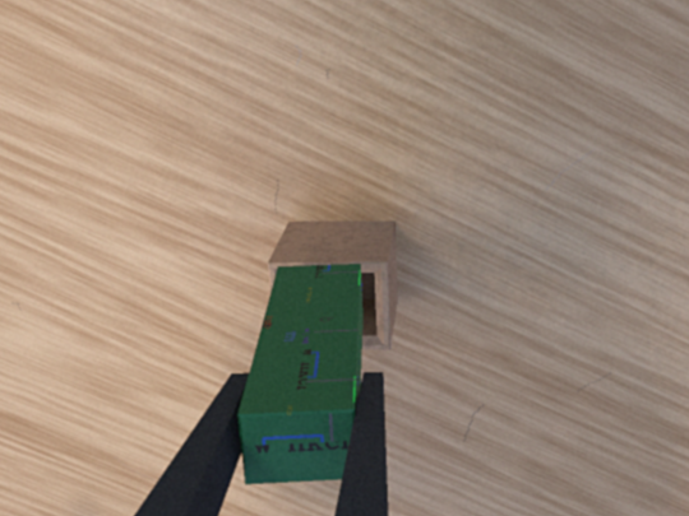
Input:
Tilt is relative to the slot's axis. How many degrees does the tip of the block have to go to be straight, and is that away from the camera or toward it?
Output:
2°, toward the camera

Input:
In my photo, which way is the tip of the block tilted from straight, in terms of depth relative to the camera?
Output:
Away from the camera

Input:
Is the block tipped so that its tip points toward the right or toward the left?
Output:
Its tip points toward the left.

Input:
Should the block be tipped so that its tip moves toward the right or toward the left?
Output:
Its tip should move toward the right.

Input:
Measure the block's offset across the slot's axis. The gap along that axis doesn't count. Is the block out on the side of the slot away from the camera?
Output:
No
